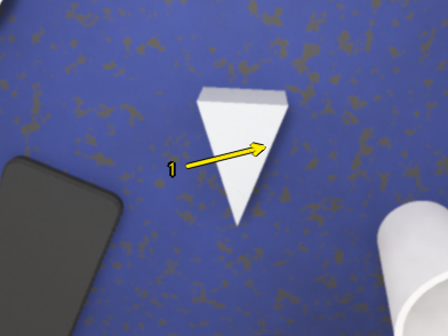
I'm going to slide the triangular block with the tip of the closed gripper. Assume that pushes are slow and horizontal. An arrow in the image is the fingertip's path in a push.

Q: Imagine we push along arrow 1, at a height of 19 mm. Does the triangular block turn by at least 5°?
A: Yes.

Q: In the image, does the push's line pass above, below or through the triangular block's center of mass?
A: Below it

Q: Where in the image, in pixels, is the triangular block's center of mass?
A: (241, 137)

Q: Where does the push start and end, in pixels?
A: From (187, 166) to (262, 147)
